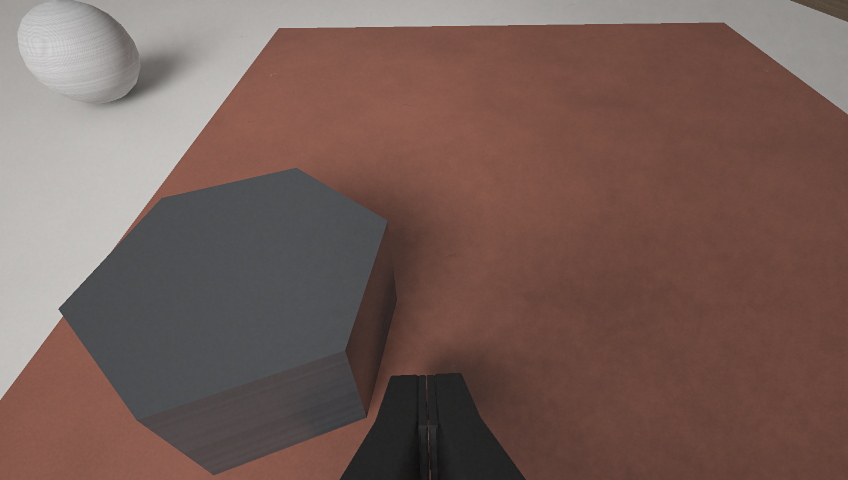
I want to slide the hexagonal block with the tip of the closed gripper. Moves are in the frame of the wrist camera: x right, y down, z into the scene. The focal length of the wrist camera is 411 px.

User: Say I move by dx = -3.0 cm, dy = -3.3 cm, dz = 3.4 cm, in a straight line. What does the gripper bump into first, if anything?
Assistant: The hexagonal block

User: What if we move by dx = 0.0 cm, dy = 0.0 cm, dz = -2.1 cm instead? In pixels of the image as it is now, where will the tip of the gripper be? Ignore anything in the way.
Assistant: (428, 454)

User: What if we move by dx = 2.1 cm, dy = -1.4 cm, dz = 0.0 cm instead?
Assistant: (510, 352)
